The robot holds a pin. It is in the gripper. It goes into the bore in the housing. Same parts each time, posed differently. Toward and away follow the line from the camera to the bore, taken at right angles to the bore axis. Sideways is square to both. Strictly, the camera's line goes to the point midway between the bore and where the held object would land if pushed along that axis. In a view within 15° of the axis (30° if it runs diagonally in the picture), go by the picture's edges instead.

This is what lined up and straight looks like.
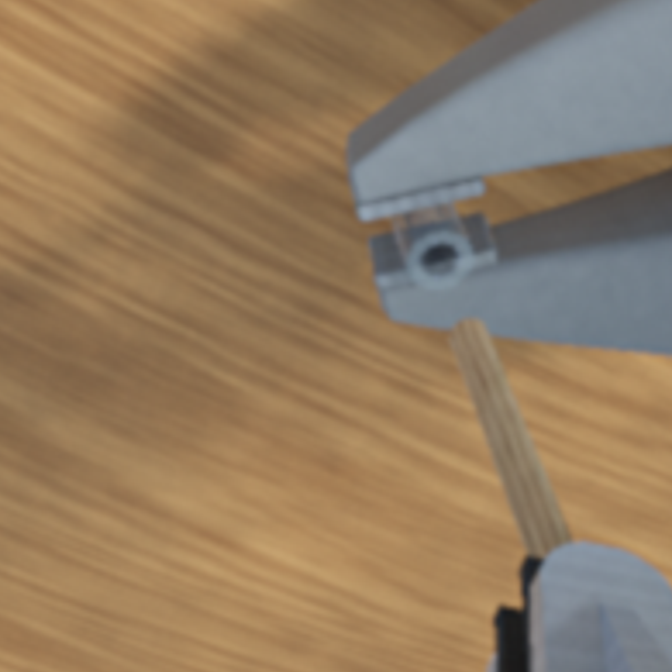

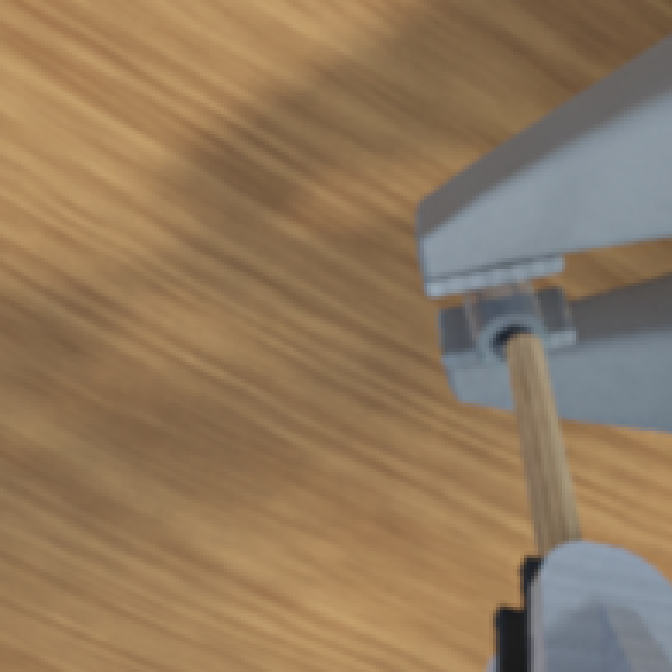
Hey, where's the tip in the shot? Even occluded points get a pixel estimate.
[523, 347]

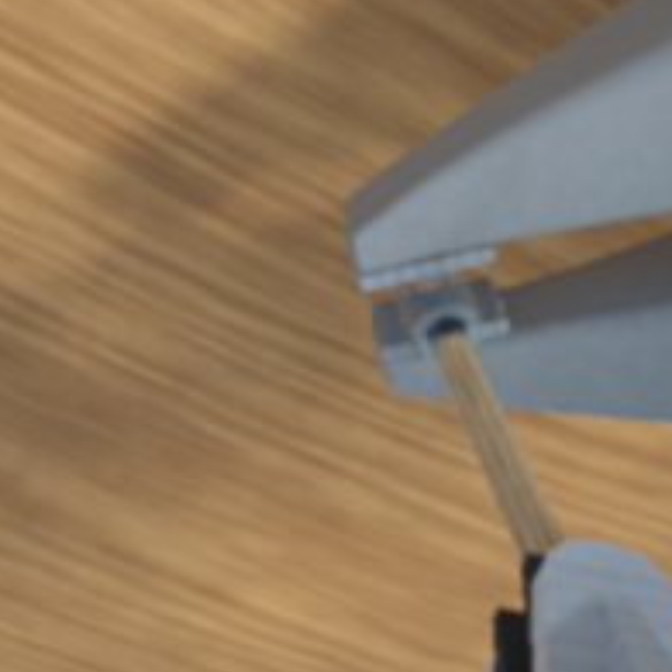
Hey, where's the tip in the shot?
[452, 349]

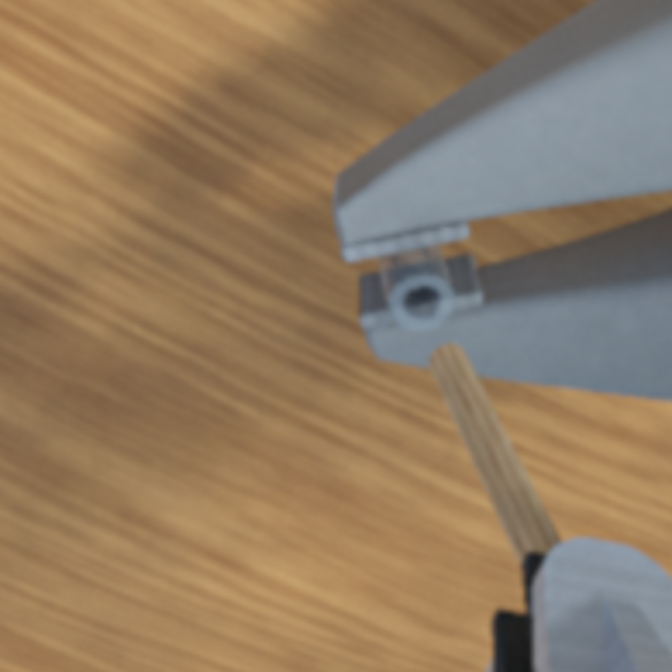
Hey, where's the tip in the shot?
[446, 356]

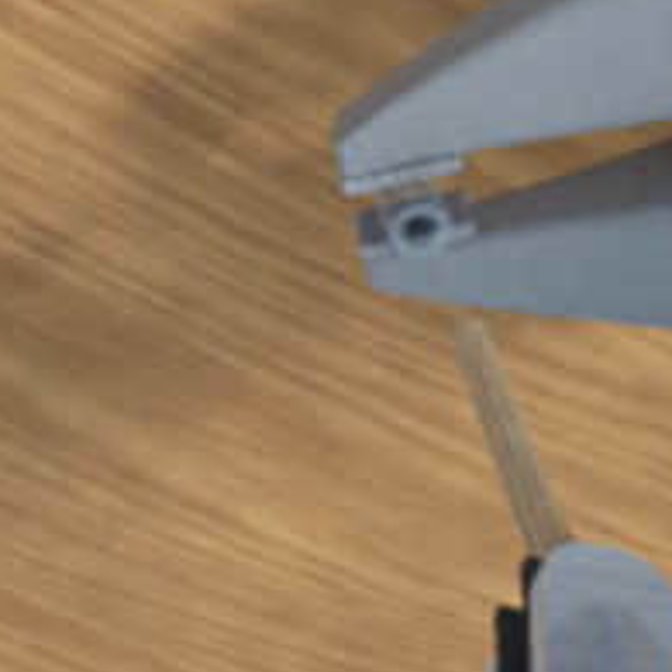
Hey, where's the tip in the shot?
[466, 330]

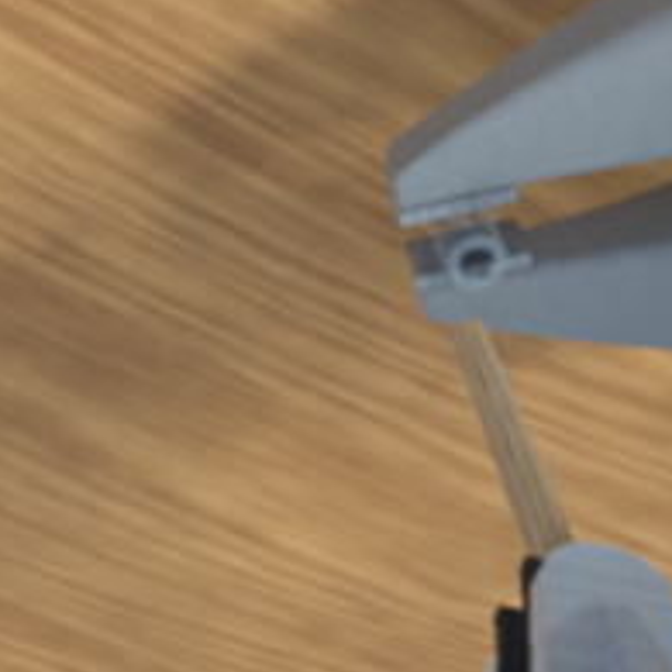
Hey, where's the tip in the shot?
[466, 330]

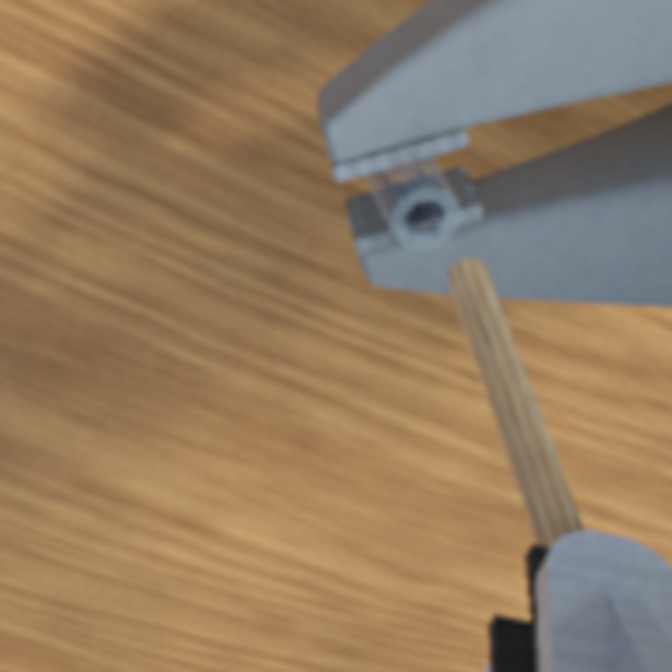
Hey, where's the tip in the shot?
[465, 269]
